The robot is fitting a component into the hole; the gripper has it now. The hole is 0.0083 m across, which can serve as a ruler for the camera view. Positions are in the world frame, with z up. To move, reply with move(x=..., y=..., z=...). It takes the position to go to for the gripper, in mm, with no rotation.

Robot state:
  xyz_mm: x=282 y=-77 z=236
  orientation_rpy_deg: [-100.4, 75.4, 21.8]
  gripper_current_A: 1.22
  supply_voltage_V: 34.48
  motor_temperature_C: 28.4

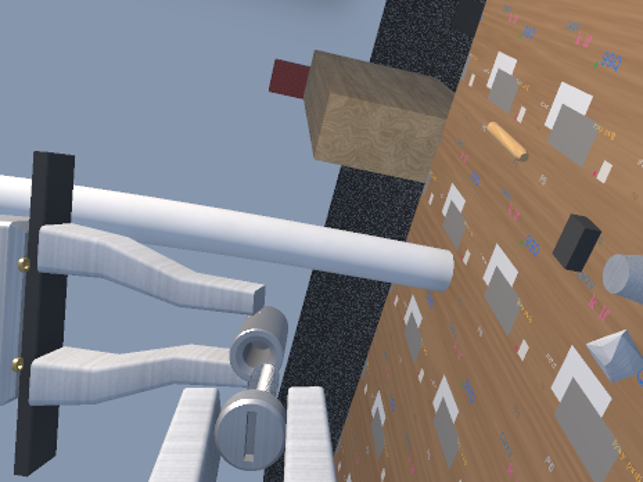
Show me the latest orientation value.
[-100.4, 75.4, 21.8]
